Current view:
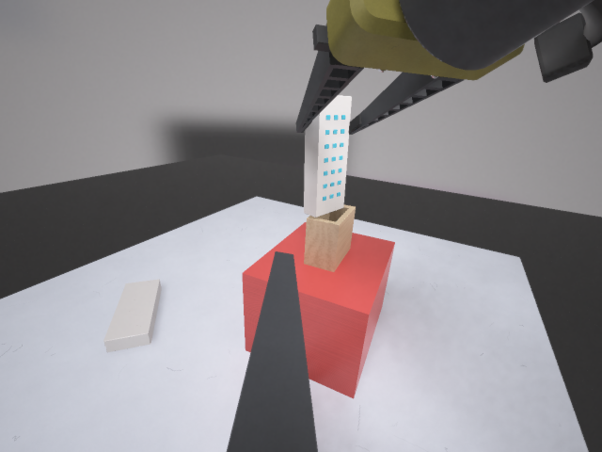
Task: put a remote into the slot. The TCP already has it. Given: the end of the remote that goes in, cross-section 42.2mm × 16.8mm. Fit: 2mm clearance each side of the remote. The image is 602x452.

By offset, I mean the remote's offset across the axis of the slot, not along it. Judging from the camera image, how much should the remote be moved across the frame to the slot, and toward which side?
8.8 mm toward the right
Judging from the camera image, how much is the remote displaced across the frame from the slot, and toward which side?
8.8 mm toward the left
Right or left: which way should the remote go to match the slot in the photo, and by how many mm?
Right, 8.8 mm
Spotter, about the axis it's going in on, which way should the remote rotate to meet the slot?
Counterclockwise
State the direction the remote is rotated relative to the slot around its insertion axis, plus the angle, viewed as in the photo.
clockwise, 21°
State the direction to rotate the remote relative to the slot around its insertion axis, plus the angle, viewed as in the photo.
counterclockwise, 21°
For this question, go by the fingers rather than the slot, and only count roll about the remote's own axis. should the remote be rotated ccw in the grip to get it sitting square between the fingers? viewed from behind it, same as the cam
no
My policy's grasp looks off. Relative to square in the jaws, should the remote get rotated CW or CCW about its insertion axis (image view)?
CW
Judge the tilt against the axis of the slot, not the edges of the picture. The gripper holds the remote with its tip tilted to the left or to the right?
The tip is tilted to the right.
